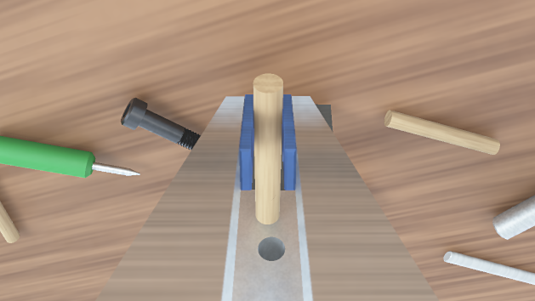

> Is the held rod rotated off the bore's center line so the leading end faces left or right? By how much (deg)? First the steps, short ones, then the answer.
Leading end at [267, 214]
50 mm back along its center line: [268, 85]
If it were straight, that would be at [266, 85]
The difference has a component of 1.4 px right
At about 4.32 px/mm, that's 1.4 / 4.32 = 0.3 mm
Its back end leans asin(0.3 / 50) = 0° that way
So: 0°

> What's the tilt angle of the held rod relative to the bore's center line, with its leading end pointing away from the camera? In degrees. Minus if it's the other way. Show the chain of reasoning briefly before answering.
If it were straight, the held rod would be seen about 36° from end-on
It's seen about 36° from end-on
Its back end leans 36 - 36 = 0°
So: 0

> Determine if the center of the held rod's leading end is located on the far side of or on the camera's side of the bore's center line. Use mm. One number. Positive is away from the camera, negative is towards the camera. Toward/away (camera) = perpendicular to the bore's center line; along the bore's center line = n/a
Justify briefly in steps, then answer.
Leading end at [267, 214], bore at [271, 248]
Gap along the axis ≈ 0.2 mm
Pushed straight in, it lands at [267, 214]
Its miss has a component of 34.0 px away from the camera
Scale that way ≈ 3.02 px/mm
Offset = 34.0 / 3.02 = 11.3 mm
So: 11.3
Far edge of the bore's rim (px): [271, 236]
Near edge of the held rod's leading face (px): [267, 224]
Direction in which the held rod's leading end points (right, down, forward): [-0.01, 0.75, 0.66]
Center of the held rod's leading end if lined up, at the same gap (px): [271, 248]
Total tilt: 0°
